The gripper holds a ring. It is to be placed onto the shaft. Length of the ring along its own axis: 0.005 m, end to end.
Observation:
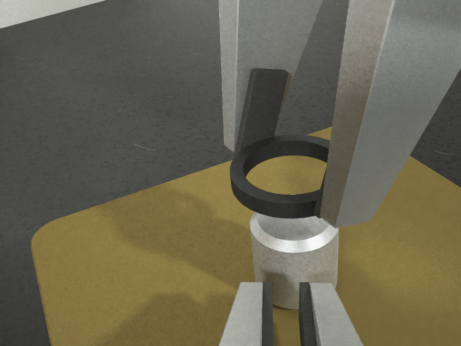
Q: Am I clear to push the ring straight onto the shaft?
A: Yes. It's lined up and straight, so guide it straight on.

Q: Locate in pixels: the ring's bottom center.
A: (291, 180)

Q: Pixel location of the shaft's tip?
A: (293, 216)

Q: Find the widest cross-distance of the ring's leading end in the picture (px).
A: 123

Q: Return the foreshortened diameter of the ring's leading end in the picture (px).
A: 70

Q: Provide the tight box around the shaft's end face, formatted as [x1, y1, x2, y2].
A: [257, 194, 331, 240]

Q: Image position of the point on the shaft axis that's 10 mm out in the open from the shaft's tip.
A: (292, 185)

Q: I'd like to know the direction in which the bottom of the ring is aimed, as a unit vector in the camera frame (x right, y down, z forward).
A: [0.09, 0.83, 0.55]

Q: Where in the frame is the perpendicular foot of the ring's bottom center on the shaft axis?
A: (292, 180)

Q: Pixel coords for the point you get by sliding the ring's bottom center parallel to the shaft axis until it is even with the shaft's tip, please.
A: (293, 216)
